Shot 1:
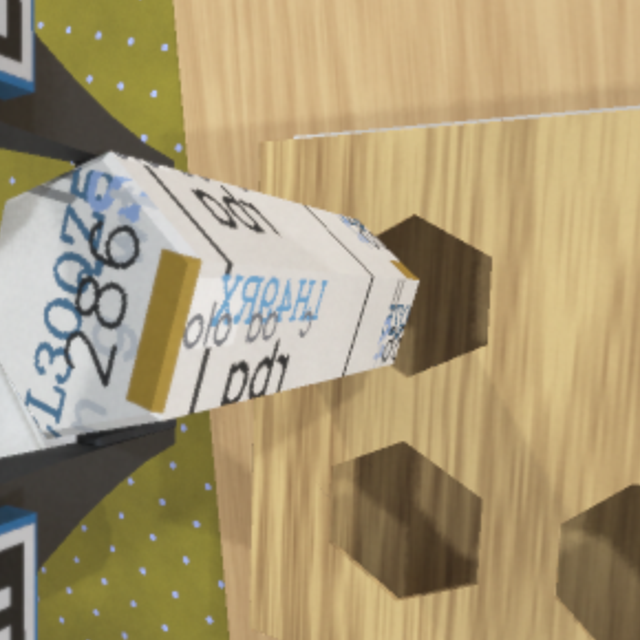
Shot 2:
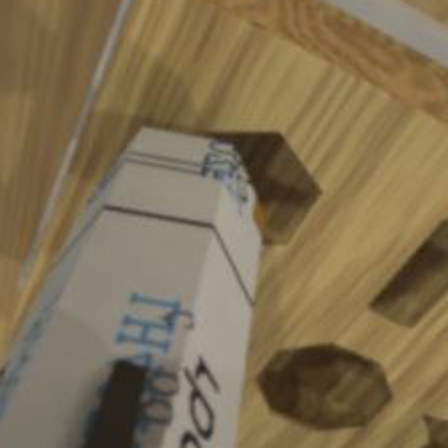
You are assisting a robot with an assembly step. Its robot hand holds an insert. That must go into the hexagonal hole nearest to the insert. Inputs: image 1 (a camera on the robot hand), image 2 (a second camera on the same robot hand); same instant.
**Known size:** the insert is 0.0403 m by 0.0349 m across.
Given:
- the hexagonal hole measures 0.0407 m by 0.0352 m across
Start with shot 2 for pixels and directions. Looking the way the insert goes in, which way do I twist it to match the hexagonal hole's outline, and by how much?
Counterclockwise, 13°

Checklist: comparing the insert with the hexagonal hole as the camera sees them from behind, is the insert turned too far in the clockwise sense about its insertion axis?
Yes

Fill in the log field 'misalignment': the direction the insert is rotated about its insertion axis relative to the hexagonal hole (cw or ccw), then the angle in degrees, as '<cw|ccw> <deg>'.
cw 13

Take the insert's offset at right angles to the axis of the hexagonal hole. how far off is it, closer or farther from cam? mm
closer, 1.8 mm

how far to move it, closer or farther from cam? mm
farther, 1.8 mm

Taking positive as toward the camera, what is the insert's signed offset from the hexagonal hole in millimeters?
+1.8 mm

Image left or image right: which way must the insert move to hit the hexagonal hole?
Image right

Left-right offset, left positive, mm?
14.1 mm

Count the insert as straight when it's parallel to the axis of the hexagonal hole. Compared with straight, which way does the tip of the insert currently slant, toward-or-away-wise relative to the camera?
Away from the camera
